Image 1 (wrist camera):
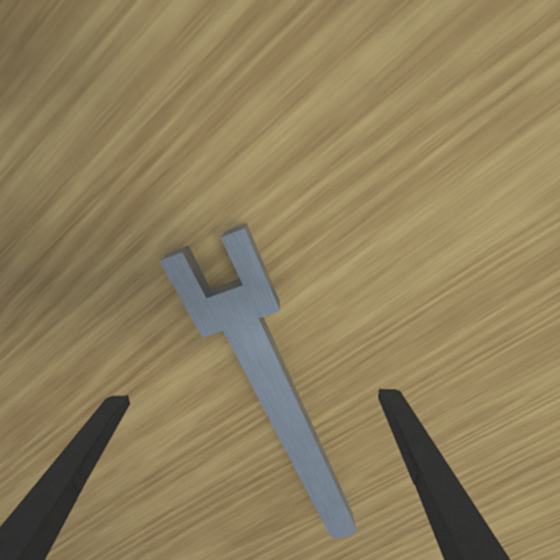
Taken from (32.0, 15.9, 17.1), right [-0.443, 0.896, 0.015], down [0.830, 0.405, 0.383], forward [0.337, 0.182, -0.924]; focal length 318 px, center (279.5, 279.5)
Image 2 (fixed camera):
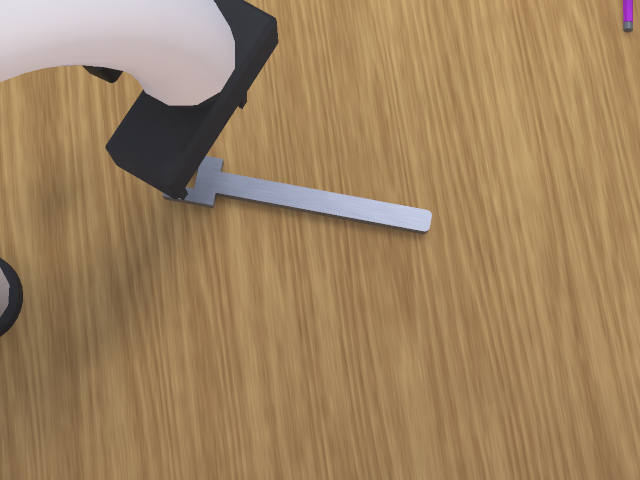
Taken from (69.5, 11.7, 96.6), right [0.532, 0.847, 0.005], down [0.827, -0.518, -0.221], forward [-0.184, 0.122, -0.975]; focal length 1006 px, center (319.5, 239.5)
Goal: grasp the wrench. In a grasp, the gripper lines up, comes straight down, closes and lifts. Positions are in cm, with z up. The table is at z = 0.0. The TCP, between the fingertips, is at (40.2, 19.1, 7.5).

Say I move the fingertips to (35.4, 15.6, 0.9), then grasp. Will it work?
No.
